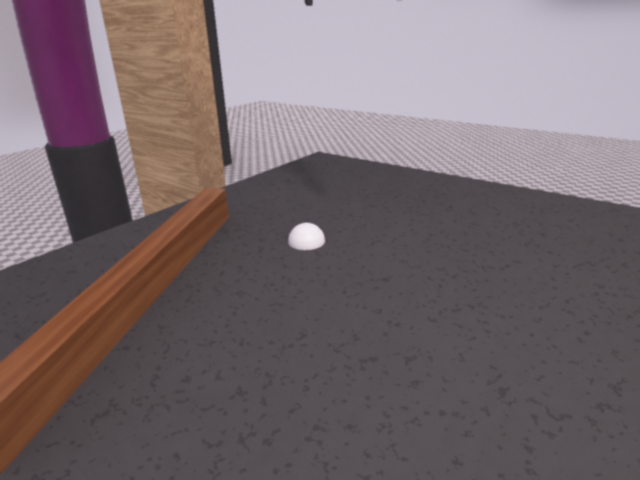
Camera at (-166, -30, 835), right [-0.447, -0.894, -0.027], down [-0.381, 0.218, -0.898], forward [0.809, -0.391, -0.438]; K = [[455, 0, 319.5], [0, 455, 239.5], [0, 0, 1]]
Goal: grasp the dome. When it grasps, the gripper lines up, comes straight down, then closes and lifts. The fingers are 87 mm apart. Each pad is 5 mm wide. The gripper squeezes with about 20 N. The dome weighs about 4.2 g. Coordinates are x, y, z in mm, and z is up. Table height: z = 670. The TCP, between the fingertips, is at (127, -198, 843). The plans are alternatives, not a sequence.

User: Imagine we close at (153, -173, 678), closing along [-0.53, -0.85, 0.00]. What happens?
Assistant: It slips out as the fingers close.

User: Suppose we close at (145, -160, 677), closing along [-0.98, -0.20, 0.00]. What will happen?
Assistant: It slips out of the fingers as they lift.
